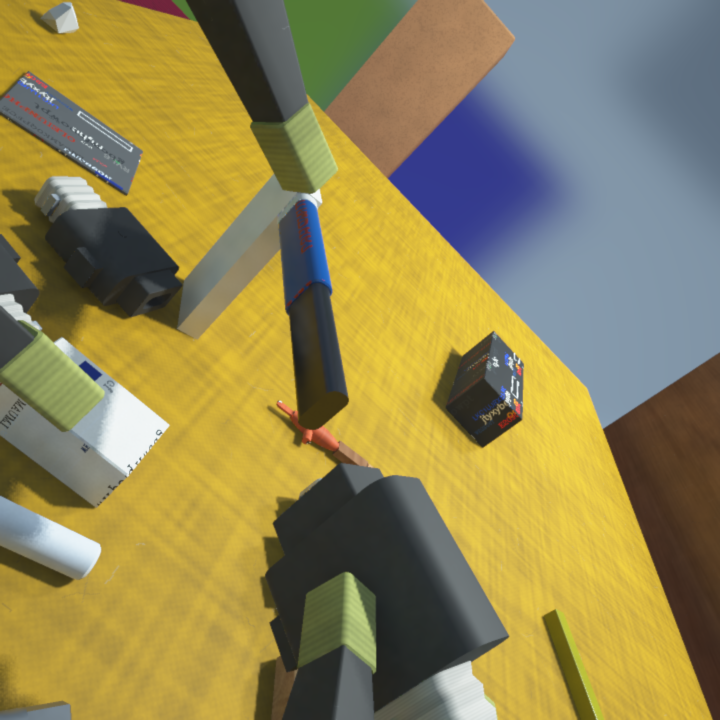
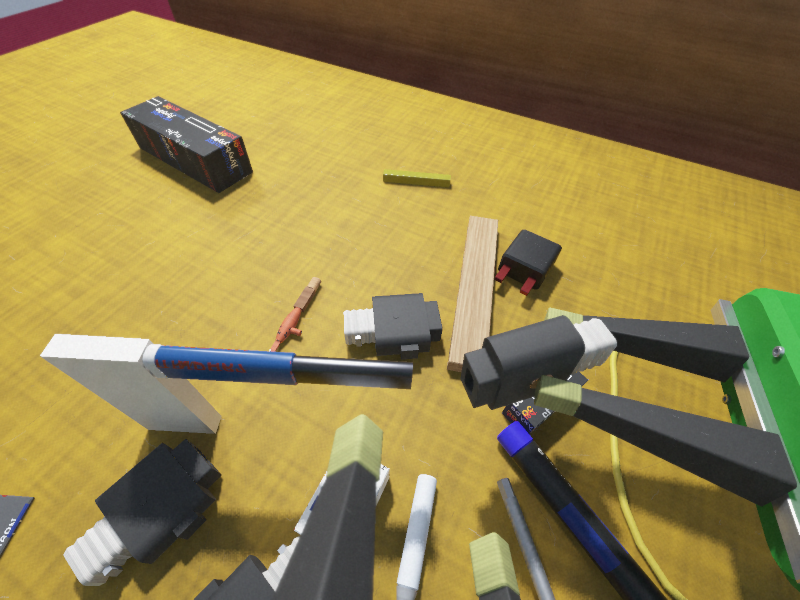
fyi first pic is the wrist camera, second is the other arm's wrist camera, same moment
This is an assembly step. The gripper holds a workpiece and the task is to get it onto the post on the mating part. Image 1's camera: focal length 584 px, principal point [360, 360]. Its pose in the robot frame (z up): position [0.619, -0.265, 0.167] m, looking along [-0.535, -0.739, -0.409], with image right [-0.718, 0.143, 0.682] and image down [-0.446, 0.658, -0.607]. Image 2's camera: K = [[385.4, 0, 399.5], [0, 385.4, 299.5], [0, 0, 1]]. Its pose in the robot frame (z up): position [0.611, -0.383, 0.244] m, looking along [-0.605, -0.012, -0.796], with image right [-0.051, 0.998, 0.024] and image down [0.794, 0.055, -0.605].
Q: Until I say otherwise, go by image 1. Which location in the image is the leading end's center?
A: [326, 495]
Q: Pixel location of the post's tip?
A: [323, 411]
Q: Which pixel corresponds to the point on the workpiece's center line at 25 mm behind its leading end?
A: [369, 589]
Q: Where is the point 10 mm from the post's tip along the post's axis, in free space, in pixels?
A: [327, 438]
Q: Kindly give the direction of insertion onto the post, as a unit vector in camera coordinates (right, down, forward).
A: [-0.14, -0.66, 0.74]
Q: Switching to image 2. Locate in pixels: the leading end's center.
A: [468, 381]
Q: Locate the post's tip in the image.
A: [411, 376]
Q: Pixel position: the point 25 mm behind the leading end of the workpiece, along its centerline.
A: [518, 366]
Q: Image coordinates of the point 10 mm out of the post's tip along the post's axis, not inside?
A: [433, 377]
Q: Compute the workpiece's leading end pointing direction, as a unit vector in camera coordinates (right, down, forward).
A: [-0.96, 0.26, -0.14]
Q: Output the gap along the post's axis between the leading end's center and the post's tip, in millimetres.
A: 26.5
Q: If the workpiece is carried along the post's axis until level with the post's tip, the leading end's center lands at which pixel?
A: [411, 378]
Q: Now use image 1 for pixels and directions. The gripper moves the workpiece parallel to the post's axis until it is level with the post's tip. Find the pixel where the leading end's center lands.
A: [317, 417]
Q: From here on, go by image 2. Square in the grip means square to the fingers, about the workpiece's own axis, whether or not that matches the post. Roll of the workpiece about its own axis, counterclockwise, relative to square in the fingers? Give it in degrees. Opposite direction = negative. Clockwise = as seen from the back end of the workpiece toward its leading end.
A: 10.5
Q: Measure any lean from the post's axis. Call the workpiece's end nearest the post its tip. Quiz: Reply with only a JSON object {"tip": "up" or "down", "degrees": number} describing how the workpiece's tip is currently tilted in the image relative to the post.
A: {"tip": "down", "degrees": 19.4}
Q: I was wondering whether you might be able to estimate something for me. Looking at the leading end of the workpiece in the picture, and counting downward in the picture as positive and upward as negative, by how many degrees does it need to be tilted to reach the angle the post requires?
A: -19.4°
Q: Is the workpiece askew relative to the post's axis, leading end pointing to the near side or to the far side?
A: near side
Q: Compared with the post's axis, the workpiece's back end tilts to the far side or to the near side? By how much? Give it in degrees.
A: 5.2° to the far side
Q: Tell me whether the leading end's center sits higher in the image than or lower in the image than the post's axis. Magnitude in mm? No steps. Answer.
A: 1.1 mm lower
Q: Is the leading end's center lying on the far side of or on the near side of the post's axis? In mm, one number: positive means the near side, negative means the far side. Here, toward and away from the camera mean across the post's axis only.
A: -2.8
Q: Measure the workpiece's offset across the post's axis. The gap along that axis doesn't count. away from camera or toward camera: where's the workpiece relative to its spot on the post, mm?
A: away from camera, 2.8 mm
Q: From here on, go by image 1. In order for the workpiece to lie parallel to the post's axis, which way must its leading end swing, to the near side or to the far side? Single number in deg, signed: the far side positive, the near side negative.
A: 11.6
